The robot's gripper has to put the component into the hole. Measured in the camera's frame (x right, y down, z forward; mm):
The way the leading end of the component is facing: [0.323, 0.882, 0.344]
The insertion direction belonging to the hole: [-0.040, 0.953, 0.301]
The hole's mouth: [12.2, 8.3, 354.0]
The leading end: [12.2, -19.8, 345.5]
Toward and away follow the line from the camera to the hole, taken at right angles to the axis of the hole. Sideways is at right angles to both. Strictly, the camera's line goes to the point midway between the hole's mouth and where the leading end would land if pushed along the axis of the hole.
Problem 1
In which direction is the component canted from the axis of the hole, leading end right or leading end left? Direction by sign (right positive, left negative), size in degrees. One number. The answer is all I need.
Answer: 20.9

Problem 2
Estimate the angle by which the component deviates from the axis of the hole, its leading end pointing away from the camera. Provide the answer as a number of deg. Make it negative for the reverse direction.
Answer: 4.9

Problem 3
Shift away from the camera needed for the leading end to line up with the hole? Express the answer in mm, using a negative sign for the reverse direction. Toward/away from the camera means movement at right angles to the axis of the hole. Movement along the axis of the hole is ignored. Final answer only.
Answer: -0.3

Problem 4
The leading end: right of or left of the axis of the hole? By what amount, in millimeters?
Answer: Left, 1.2 mm
